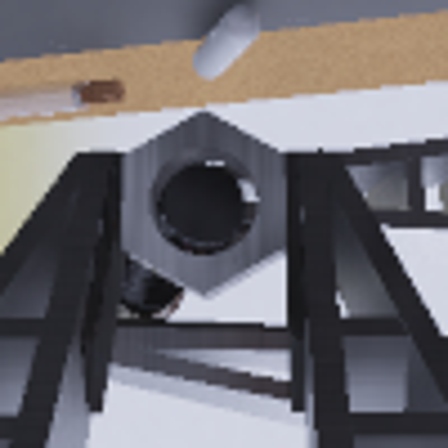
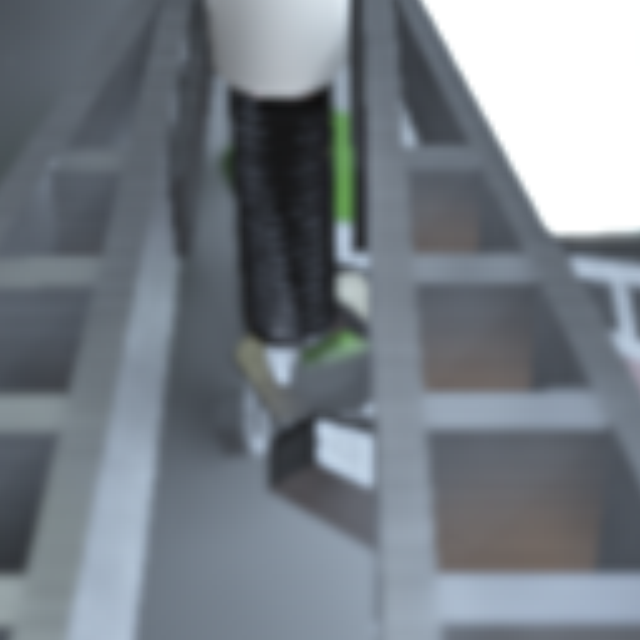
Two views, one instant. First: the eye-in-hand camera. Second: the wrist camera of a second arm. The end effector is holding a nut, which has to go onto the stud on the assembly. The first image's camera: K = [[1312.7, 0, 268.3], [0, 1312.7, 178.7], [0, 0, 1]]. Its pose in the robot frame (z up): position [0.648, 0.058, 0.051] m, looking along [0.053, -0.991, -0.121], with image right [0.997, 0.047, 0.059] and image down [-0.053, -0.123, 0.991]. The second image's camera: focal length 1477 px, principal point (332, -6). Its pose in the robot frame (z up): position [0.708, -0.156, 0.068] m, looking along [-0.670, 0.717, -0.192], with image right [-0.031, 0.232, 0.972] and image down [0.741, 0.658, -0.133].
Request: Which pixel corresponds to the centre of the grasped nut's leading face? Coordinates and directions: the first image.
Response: (207, 212)
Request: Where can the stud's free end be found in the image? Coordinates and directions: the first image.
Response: (204, 203)
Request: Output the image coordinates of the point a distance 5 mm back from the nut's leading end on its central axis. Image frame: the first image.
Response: (205, 204)
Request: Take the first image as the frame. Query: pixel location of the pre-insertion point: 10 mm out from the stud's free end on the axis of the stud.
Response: (237, 164)
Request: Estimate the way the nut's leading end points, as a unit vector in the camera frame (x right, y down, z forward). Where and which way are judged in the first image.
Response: [0.00, 0.17, 0.99]
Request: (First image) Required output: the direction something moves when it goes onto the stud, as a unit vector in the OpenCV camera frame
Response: [-0.30, 0.33, 0.89]
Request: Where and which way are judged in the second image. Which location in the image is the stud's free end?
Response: (290, 317)
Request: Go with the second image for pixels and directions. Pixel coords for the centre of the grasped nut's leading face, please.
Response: (319, 345)
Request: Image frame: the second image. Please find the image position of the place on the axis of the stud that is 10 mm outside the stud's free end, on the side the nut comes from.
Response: (293, 405)
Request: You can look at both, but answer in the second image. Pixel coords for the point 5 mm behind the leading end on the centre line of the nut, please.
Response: (331, 372)
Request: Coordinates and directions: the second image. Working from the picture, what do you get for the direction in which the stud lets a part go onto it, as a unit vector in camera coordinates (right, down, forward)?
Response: [-0.01, -0.85, -0.53]
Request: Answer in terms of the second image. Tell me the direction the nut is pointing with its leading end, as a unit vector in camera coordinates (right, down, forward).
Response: [-0.19, -0.63, -0.75]
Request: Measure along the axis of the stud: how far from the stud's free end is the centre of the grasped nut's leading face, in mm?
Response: 4.0 mm
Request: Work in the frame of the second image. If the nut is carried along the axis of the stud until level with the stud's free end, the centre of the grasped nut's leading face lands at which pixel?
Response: (318, 309)
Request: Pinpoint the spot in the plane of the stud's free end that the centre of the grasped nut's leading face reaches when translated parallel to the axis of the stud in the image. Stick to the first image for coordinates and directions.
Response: (195, 227)
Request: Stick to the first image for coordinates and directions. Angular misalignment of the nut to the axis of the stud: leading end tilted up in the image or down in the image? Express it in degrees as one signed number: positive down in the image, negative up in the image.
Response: -11
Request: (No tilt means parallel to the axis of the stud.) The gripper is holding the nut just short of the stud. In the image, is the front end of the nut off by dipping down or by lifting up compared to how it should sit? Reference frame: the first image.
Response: up
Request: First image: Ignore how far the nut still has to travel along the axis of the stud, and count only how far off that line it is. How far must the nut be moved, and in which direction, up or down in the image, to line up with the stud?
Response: 2.3 mm up
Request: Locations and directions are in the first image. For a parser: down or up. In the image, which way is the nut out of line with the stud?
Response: down
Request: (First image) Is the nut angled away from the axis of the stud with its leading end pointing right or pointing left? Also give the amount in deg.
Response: right, 17 deg
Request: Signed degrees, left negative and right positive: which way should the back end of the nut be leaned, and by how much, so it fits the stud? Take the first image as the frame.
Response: +17°
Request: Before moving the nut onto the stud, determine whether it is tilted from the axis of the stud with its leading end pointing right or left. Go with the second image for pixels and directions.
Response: left
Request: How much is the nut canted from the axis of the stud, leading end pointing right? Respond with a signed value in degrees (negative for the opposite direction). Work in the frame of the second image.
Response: -11
